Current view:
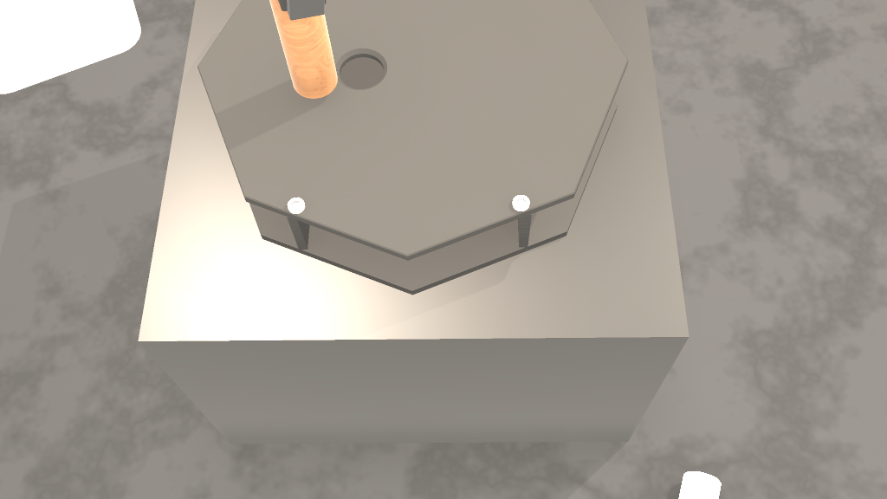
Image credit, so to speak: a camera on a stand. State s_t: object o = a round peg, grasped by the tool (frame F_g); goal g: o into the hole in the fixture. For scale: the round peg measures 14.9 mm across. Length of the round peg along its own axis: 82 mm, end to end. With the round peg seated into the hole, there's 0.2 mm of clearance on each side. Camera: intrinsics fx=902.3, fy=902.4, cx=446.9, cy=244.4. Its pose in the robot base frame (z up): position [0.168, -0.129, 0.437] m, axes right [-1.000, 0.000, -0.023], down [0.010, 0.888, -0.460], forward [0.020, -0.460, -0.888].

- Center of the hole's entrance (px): (361,68)
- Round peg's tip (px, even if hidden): (315,82)
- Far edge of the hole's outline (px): (357,51)
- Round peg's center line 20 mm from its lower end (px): (306,43)
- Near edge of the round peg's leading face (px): (318,97)
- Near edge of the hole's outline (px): (365,86)
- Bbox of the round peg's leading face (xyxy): [297, 67, 334, 97]
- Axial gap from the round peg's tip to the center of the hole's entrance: 2.3 mm
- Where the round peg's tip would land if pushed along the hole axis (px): (316,86)

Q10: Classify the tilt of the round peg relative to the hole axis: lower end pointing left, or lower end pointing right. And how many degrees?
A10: 0.1° left

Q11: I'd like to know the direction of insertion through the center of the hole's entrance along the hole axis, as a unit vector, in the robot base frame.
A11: [0.00, 0.00, -1.00]

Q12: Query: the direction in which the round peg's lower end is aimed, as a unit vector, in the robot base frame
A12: [0.00, 0.00, -1.00]

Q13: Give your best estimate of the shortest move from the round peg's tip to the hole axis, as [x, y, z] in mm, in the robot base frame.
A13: [-14.7, -7.3, 0.0]

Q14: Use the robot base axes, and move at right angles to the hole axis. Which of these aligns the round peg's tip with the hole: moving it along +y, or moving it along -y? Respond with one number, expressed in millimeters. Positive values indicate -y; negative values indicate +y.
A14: 7.3

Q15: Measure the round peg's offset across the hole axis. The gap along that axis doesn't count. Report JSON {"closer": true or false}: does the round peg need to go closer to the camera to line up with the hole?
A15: {"closer": false}

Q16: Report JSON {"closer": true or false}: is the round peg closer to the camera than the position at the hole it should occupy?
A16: {"closer": true}

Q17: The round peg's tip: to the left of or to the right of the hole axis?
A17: Left

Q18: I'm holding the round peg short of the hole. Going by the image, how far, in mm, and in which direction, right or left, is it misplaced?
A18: 15.9 mm, left

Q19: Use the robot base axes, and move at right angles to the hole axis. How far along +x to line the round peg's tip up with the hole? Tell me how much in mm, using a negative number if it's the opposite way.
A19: -14.7
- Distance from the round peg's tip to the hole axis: 16.4 mm
